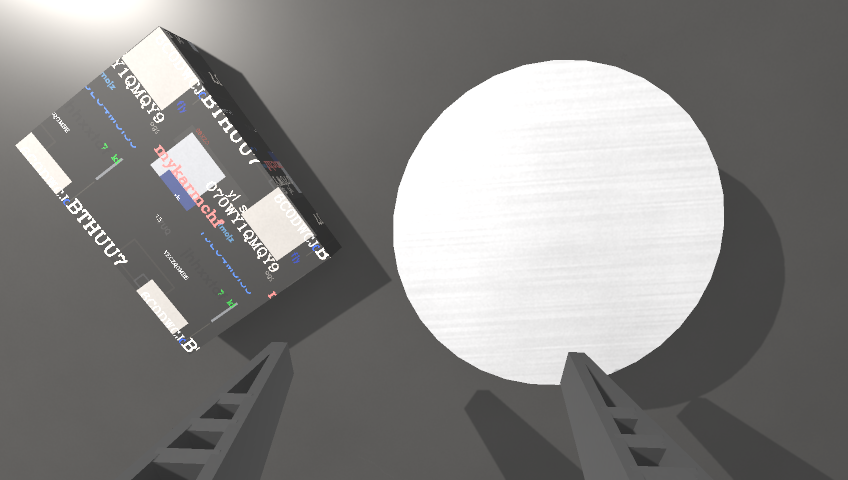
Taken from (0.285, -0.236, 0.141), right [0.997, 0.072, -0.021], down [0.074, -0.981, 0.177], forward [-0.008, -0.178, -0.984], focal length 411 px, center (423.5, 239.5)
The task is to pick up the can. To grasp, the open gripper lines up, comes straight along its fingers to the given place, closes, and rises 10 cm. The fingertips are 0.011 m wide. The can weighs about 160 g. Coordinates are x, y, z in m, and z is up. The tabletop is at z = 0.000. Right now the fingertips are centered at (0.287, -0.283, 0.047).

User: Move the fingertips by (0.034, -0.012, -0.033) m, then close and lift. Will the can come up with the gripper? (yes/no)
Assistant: no
